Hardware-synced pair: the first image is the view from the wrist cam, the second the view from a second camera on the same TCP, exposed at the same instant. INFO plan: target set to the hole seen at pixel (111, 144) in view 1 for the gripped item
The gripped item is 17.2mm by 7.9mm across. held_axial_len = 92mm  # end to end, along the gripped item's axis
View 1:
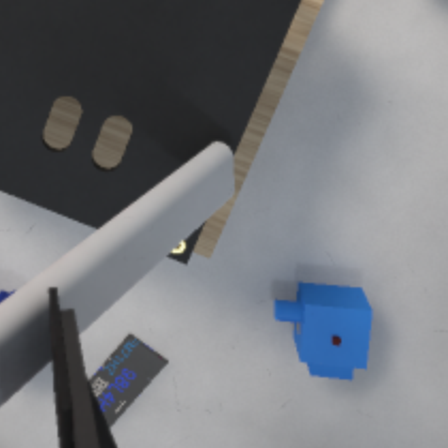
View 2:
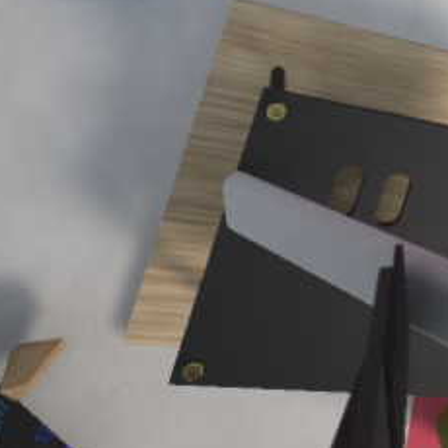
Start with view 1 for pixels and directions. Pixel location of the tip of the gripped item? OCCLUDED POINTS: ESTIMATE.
[223, 169]

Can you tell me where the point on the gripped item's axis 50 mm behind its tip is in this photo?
[117, 257]

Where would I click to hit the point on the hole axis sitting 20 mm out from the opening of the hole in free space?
[106, 175]

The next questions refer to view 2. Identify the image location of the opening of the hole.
[345, 192]

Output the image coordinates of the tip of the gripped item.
[235, 199]

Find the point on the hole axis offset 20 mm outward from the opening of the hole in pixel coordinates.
[352, 226]

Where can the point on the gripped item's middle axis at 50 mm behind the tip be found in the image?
[342, 251]

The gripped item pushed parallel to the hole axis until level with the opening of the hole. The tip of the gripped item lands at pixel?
[236, 195]

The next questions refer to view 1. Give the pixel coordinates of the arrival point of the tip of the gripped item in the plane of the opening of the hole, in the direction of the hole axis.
[222, 165]

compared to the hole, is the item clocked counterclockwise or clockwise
counterclockwise

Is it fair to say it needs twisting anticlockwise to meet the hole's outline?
No

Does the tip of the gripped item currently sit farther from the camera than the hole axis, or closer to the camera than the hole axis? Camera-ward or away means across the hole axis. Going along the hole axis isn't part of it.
Farther

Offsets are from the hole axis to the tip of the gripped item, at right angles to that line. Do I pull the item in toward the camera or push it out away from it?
Pull it in toward the camera, 6 mm.

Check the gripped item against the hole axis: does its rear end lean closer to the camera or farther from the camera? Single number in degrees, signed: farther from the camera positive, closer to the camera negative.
3

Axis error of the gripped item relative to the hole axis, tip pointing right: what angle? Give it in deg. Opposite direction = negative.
33

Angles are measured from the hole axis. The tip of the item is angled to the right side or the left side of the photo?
It is angled to the right side.
